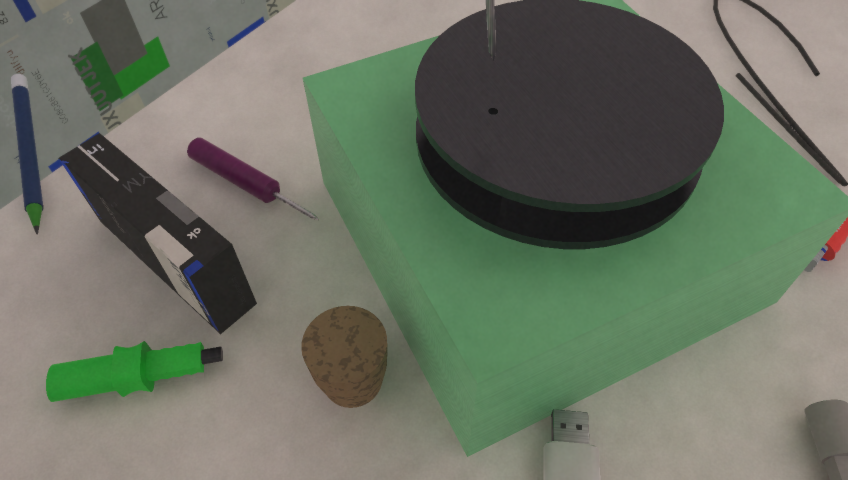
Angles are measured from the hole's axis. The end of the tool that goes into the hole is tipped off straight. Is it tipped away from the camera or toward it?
away

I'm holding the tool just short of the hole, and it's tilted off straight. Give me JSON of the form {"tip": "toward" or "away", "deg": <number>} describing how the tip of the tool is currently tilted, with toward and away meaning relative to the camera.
{"tip": "away", "deg": 3}

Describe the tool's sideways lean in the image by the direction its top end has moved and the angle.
Left, 7°

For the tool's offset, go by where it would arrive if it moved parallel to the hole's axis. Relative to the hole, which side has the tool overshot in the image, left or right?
Left

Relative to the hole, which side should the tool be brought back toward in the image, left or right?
Right
